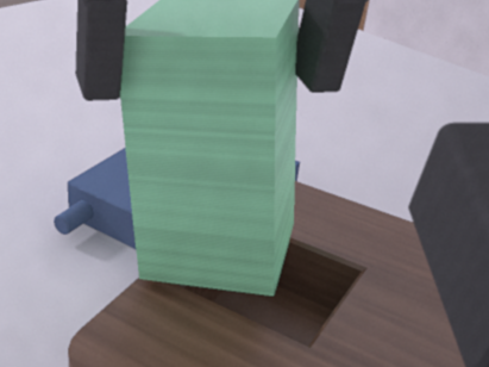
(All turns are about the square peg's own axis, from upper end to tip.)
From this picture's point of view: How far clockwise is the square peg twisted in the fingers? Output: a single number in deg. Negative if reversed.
+33
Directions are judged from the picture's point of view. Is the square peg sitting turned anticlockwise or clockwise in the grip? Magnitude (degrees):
33 deg clockwise
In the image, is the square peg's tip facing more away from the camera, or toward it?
Away
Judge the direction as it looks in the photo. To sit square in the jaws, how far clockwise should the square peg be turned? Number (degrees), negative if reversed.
-33
